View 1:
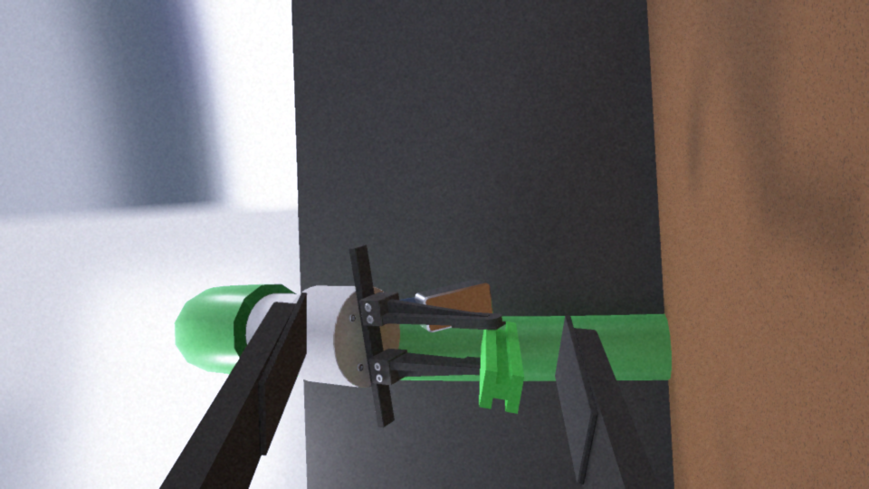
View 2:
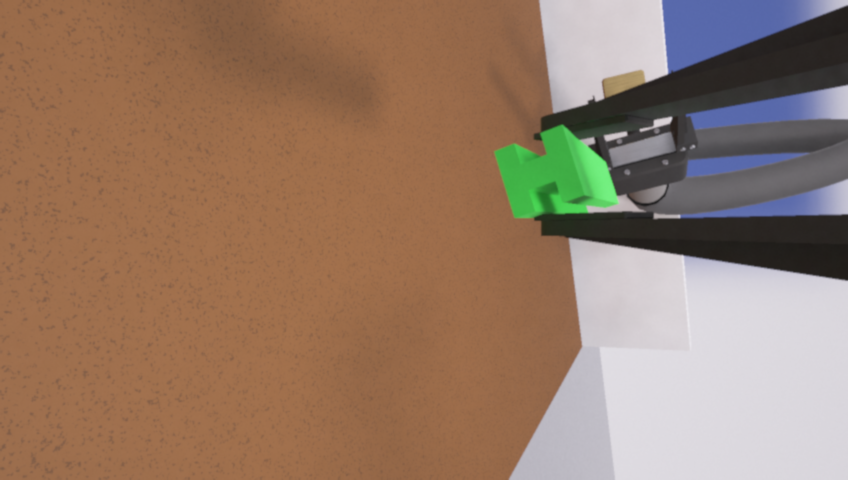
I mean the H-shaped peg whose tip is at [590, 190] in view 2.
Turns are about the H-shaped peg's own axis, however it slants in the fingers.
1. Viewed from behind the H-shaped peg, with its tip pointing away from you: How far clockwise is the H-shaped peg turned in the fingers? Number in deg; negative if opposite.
-16.9
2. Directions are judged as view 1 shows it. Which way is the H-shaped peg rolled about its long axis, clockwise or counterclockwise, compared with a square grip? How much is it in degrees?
clockwise, 16.9°
